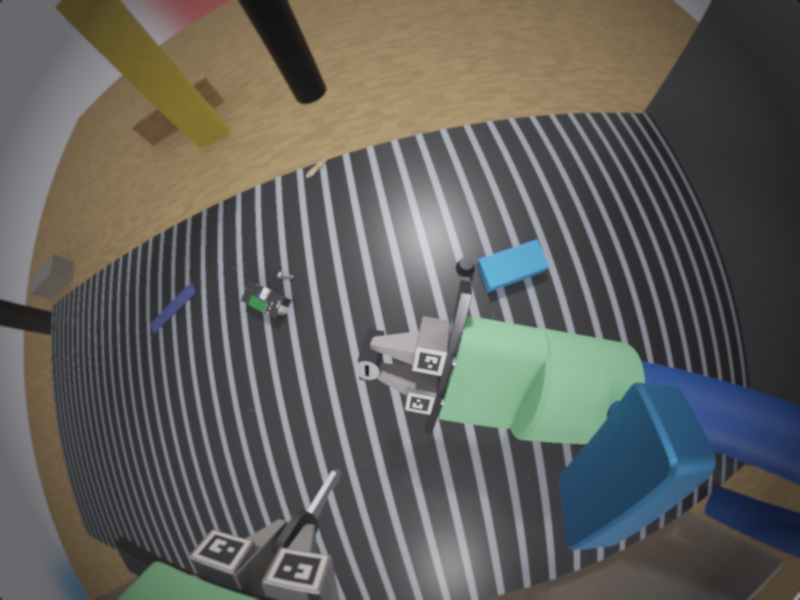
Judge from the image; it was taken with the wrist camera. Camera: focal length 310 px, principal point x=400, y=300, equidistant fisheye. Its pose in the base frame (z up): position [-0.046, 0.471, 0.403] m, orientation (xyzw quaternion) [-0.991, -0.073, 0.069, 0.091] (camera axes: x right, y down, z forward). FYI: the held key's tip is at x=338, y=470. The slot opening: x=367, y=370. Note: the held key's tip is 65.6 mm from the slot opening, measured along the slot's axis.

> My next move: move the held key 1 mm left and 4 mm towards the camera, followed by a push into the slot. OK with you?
No. Swing the held key's rear end 13° right and 6° towards the camera, pivoting on its tip. Twist it 2° clockwise, as seen from its rear end. Then make that move, and push it straight in.
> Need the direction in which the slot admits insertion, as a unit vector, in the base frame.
[-0.07, 0.65, -0.76]
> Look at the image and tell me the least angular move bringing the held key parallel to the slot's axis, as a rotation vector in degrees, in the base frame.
[-3, 10, 9]
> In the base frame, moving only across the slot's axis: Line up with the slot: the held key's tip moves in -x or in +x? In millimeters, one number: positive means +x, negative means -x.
0
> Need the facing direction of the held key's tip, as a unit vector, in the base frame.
[0.17, 0.67, -0.72]
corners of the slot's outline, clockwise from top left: x=364, y=364, x=369, y=365, x=369, y=376, x=365, y=376
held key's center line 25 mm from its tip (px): x=312, y=514
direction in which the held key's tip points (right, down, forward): [0.36, -0.50, 0.79]
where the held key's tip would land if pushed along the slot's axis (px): x=367, y=375
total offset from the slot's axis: 4 mm
